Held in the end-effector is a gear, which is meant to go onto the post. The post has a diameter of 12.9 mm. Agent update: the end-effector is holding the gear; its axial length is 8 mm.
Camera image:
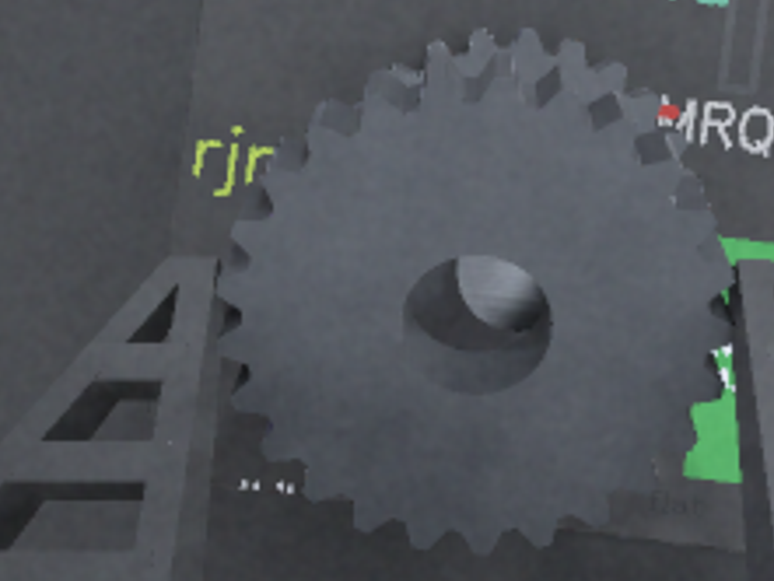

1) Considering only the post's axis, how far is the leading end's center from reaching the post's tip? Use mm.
Hard to tell from nearly end-on: probably 1 to 15 mm. A side view would settle it.
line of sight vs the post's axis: 13.8°
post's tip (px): (517, 271)
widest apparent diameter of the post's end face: 121 px
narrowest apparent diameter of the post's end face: 119 px
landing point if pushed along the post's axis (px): (476, 271)
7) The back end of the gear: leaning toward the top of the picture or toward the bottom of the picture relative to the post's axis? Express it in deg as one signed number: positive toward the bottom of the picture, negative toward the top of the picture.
12.3
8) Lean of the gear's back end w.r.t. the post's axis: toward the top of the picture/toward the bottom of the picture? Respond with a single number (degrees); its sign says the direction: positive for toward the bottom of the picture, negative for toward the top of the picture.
12.3
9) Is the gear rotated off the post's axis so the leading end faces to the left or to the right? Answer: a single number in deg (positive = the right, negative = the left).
0.7
